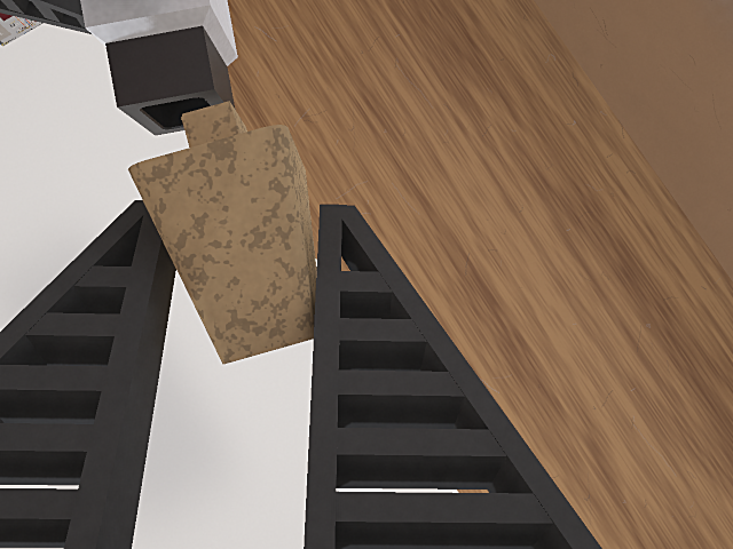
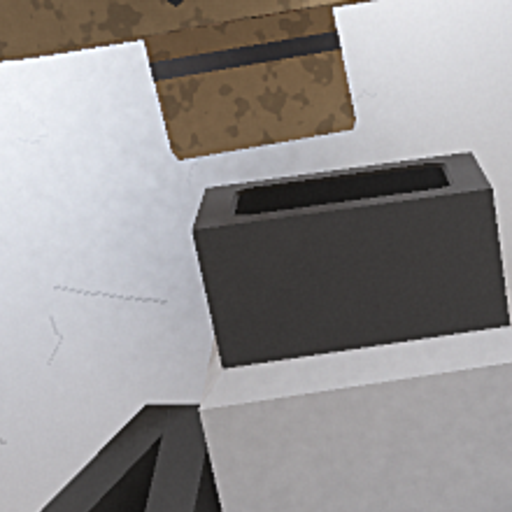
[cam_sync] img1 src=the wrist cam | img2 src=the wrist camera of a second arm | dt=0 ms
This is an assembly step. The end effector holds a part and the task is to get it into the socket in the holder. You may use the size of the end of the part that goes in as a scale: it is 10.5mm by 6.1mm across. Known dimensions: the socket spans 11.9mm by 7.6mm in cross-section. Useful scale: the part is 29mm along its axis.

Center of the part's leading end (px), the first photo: [214, 119]
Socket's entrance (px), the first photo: [182, 114]
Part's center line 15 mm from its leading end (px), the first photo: [246, 235]
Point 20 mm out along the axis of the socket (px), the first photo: [210, 267]
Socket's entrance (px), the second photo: [341, 187]
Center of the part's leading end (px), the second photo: [268, 141]
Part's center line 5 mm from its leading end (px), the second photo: [248, 52]
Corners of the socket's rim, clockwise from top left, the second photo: [238, 189], [441, 161], [452, 186], [232, 216]
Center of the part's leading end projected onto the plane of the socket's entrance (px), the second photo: [276, 182]
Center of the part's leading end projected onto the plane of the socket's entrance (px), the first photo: [211, 100]
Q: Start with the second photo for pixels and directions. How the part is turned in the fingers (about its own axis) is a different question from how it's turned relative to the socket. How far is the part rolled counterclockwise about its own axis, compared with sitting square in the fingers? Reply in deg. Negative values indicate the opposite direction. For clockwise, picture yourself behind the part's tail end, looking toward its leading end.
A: 2
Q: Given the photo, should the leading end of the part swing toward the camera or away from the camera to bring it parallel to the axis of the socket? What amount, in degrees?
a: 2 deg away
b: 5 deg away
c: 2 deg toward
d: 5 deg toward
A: b
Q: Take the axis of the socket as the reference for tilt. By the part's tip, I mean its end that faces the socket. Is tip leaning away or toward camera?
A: toward
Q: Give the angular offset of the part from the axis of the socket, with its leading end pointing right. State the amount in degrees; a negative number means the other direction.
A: 2
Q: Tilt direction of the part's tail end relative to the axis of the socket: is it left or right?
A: Left
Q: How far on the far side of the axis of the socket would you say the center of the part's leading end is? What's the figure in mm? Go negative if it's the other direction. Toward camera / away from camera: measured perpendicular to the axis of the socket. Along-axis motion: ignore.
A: 4.6
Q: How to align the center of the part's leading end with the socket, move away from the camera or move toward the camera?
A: Toward
